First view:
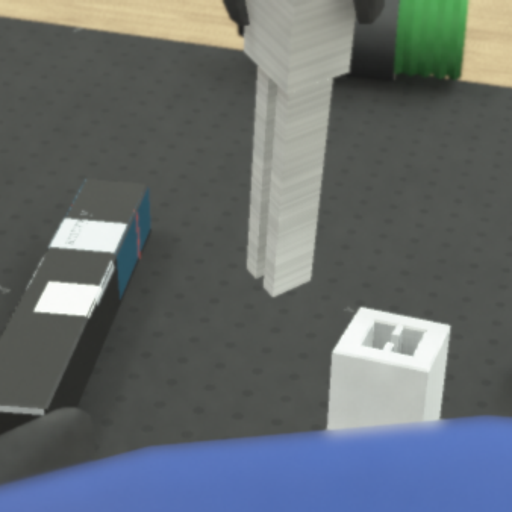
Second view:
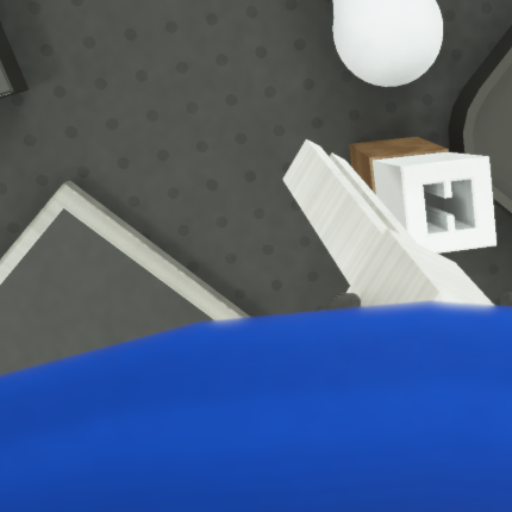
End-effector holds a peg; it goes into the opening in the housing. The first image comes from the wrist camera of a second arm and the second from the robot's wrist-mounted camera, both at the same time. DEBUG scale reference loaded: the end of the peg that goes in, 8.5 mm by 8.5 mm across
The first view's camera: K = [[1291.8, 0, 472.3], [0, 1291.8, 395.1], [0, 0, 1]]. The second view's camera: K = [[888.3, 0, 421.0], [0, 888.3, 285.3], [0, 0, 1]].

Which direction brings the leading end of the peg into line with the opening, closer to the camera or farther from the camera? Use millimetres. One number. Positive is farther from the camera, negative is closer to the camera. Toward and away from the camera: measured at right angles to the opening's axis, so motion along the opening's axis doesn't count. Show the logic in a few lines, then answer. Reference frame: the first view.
The first view: tip at (278, 276), opening at (393, 337)
The second view: tip at (313, 168), opening at (449, 206)
Let g be the gap along the axis, d the offset away from the first view's camera, and s the offset to the right in the first view
s ≈ -21.5 mm
In the first view it looks 9.3 mm out along the axis: 0.87 g + 0.5 d + 0.03 s = 9.3
In the second view it looks -25.7 mm out along the axis: 0.24 g - 0.64 d + 0.73 s = -25.7
Solving: g = 2.0 mm, d = 16.4 mm
Final answer: -16.4

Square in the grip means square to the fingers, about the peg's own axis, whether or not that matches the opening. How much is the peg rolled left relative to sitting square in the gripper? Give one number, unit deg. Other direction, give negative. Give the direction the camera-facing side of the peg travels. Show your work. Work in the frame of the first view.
Across its tip, its midline runs from (261, 283) to (295, 268)
Square in the fingers, that would run from (271, 289) to (285, 263)
So it's rolled about 35° left
Final answer: 35

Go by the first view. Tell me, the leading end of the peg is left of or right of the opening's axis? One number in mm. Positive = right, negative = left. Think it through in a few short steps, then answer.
Tip at (278, 276), opening at (393, 337)
Gap along the axis ≈ 2.0 mm
Pushed straight in, it lands at (278, 285)
Its miss has a component of 117.9 px left
Scale that way ≈ 5.49 px/mm
Offset = 117.9 / 5.49 = 21.5 mm
Final answer: -21.5

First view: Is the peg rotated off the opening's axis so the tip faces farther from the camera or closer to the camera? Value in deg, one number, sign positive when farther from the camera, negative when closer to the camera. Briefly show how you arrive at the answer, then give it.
If it were straight, the peg would be seen about 62° from end-on
It's seen about 44° from end-on
Its rear end leans 62 - 44 = 18° closer to the camera, so its tip points farther from the camera
Final answer: 18

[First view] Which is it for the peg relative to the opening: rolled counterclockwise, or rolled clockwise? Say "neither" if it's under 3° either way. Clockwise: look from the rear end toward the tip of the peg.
Clockwise

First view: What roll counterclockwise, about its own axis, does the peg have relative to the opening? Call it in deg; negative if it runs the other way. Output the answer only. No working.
-36

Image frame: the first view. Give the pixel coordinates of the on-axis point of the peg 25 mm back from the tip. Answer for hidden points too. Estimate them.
(286, 175)

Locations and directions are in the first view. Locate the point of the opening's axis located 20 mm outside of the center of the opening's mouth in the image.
(402, 236)

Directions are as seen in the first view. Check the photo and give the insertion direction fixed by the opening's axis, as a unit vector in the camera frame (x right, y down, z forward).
[-0.11, 0.84, 0.53]

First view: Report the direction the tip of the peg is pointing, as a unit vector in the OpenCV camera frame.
[-0.17, 0.62, 0.76]

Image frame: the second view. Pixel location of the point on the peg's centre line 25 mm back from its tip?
(350, 218)

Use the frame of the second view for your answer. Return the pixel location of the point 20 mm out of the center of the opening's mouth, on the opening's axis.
(476, 216)

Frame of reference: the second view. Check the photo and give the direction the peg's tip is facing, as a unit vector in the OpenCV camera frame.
[-0.34, -0.43, 0.84]

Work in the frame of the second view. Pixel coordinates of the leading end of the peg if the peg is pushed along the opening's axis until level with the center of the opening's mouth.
(312, 168)
